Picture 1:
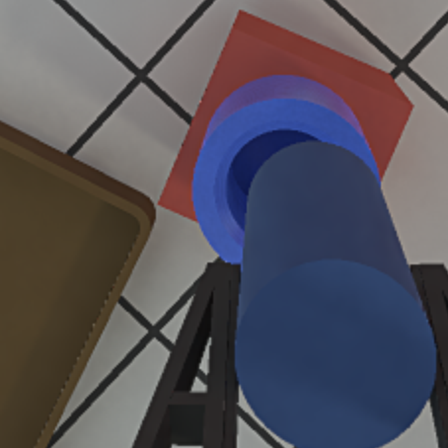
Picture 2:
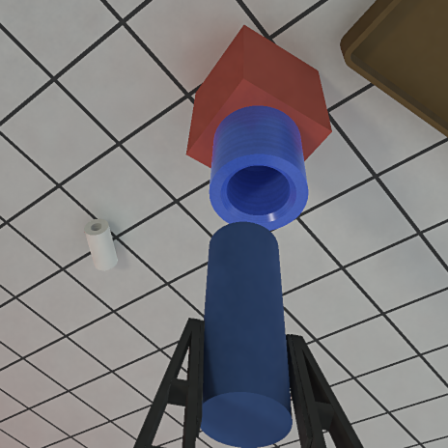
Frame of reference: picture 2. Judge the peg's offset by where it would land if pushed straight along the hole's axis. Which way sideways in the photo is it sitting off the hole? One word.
left

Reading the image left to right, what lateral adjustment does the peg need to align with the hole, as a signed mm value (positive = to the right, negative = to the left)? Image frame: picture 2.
+5 mm

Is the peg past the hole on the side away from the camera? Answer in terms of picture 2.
Yes

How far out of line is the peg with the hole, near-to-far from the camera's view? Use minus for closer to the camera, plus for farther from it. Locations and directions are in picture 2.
+2 mm

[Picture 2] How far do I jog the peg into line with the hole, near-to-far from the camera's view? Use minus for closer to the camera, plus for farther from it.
-2 mm

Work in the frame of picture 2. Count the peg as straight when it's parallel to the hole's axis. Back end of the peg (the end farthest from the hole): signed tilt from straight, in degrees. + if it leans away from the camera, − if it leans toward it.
-2°
